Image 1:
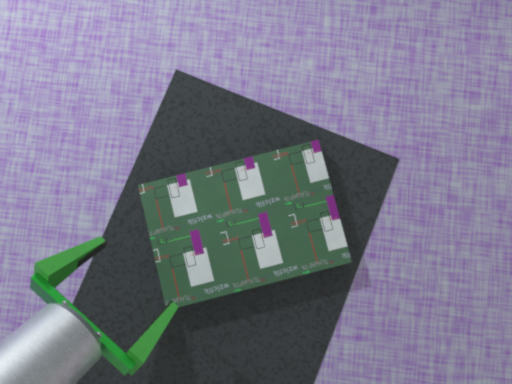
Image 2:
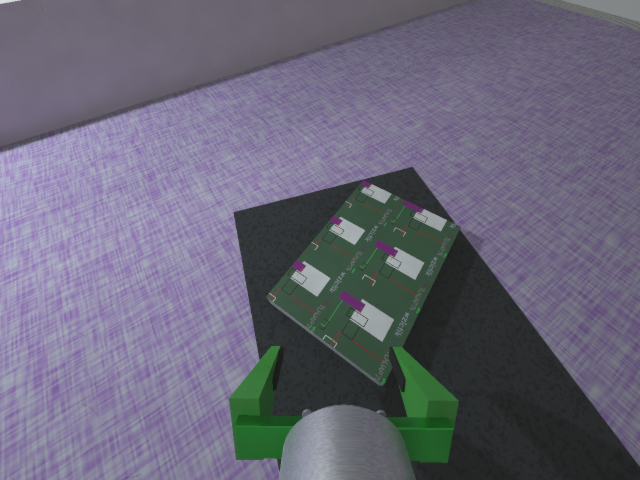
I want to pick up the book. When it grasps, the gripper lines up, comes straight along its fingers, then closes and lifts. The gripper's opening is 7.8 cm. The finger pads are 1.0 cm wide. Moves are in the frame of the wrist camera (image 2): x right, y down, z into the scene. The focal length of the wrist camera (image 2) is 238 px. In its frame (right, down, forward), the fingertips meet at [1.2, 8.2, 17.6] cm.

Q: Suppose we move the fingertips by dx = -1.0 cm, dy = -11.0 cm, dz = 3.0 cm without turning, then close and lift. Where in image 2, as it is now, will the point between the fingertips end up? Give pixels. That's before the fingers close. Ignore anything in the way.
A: [321, 208]

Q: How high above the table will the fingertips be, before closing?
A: 9.0 cm

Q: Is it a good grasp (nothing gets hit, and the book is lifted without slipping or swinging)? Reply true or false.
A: false

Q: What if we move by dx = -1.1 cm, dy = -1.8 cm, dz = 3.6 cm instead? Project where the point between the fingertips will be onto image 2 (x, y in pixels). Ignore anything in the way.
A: [321, 312]

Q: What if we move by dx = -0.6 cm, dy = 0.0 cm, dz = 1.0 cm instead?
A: [327, 345]
